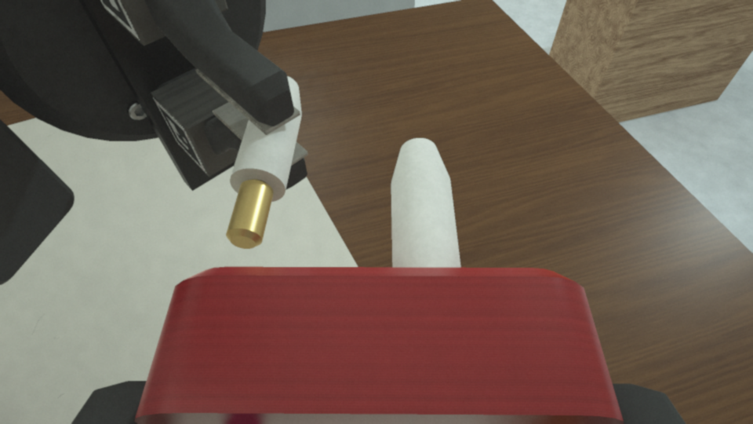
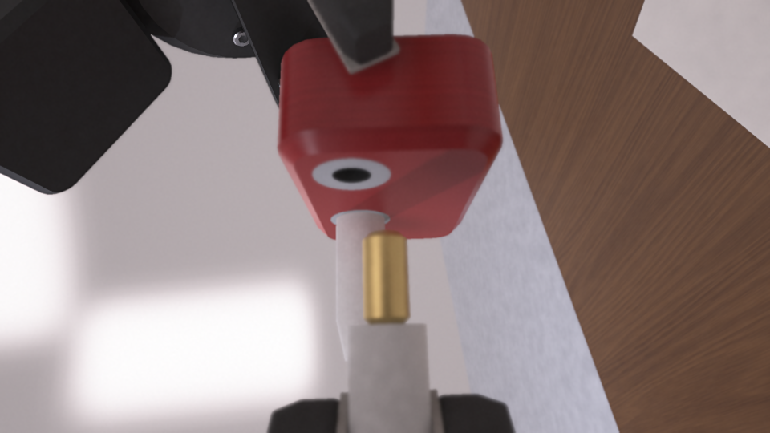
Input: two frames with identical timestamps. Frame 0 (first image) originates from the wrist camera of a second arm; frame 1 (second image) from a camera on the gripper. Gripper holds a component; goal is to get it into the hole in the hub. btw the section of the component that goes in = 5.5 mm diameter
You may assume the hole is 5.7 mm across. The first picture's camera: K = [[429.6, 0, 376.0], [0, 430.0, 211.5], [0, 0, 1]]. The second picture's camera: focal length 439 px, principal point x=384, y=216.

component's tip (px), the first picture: x=243, y=242
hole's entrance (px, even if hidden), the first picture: x=265, y=294
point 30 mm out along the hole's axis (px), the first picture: x=292, y=131
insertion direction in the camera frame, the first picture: [-0.01, 0.82, -0.58]
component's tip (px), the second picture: x=384, y=233
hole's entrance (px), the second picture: x=351, y=175
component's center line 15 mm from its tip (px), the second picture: x=388, y=361
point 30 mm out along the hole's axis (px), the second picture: x=353, y=399
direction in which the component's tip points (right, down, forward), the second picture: [-0.03, -0.96, 0.27]
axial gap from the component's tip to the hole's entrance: 10.6 mm
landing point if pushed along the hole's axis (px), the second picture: x=382, y=156
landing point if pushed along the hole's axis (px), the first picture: x=228, y=307
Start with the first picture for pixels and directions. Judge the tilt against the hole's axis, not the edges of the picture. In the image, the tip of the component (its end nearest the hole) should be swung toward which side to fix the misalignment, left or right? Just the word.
right
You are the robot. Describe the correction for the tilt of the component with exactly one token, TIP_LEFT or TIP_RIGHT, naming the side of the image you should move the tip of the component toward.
TIP_RIGHT
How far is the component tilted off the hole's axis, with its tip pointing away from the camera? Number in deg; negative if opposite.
+1
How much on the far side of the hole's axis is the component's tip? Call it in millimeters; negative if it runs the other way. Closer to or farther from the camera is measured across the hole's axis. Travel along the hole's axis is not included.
+6.1
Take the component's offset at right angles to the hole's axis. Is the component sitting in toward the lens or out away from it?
out
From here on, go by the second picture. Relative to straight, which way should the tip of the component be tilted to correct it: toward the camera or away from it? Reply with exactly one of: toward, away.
away
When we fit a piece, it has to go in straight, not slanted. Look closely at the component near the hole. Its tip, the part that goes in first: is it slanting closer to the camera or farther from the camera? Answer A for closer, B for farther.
A
